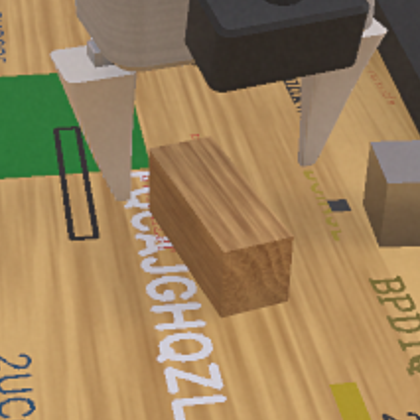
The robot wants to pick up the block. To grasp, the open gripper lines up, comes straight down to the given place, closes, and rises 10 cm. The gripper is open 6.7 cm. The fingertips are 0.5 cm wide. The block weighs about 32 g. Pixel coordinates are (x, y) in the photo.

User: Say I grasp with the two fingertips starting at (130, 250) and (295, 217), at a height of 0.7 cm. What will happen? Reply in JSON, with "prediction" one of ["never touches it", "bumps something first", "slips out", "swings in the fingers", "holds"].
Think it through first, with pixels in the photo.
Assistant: Way in: clear.
The fingers overlap it by 2.2 cm from their tips.
Width at the pads: 2.5 cm
Once gripped, the pads press on it head-on.
Weight: about 32 g
Center of mass: (215, 222), 0.3 cm horizontally from the middle of where it's gripped
The pads can hold that.
Answer: {"prediction": "holds"}
